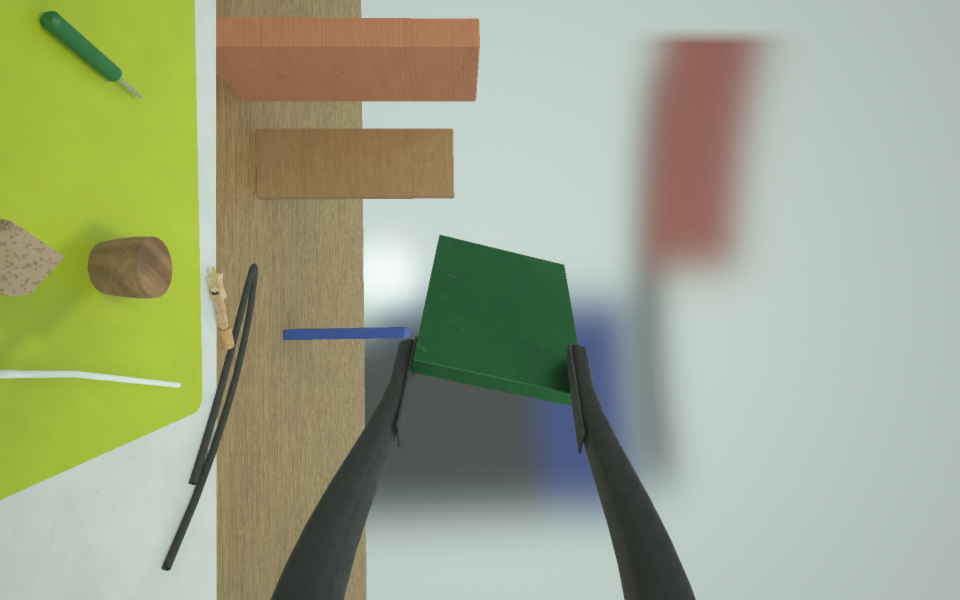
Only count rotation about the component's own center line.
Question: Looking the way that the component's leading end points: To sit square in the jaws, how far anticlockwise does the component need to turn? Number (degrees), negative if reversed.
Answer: +14
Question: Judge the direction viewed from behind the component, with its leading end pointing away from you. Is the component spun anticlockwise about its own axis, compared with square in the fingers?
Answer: No
